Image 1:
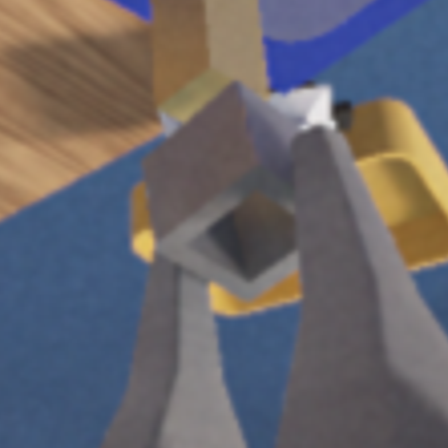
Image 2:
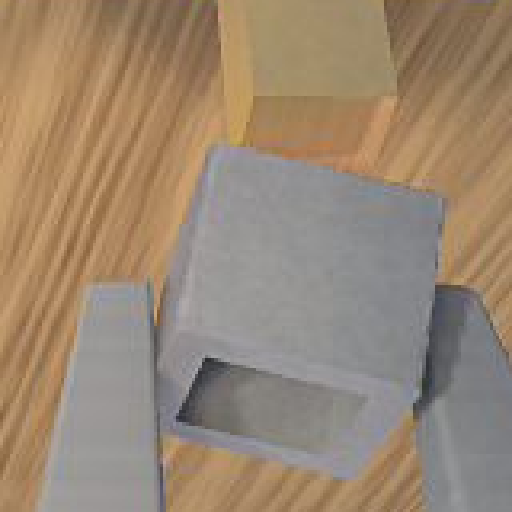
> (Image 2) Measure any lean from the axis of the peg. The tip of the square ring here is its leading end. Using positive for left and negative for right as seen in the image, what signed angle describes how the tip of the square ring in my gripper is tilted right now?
-13.6°
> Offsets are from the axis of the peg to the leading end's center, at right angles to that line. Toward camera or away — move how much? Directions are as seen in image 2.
1.5 mm away from the camera.
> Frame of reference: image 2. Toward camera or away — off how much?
1.5 mm toward the camera.
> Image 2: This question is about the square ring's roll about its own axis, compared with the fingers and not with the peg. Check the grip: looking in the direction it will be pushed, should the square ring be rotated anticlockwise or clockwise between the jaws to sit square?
It should be rotated anticlockwise between the jaws.
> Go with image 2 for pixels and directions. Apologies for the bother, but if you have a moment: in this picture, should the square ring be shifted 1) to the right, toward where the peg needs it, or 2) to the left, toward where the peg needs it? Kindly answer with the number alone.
1
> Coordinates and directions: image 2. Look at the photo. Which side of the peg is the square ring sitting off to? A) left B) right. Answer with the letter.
A
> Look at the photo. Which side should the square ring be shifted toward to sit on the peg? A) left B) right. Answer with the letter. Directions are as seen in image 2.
B
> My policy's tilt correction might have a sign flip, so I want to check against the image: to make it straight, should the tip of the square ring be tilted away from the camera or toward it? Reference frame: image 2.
The tip should be tilted away from the camera.
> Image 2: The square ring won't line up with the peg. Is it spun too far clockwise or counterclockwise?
It's spun 4.2° too far clockwise.
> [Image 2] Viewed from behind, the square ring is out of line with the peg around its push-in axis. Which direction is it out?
Clockwise
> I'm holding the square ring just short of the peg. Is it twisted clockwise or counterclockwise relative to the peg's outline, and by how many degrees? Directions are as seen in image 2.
Clockwise, 4.2 degrees.
